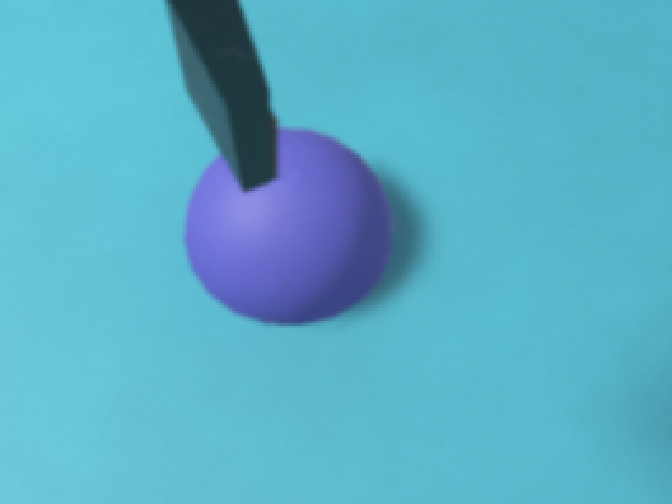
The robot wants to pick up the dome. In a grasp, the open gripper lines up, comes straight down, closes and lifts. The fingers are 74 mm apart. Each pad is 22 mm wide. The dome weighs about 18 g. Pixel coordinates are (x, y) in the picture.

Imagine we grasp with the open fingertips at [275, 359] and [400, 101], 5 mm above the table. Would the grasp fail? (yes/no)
no
